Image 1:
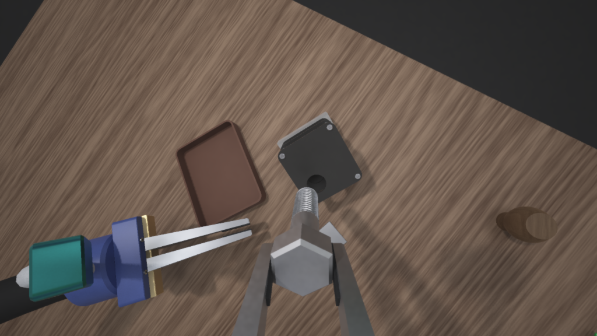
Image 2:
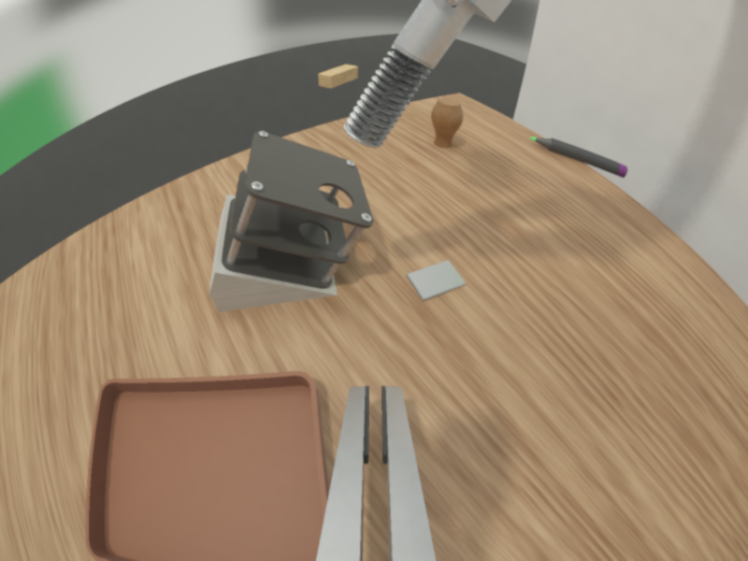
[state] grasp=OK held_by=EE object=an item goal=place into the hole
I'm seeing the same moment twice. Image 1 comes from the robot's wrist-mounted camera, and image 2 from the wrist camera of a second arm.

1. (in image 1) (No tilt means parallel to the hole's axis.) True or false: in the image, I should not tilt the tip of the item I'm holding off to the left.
False
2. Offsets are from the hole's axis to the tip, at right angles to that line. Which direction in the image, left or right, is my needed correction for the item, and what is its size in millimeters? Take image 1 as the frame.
Right, 10.5 mm
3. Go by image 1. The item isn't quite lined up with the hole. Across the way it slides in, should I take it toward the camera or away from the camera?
away
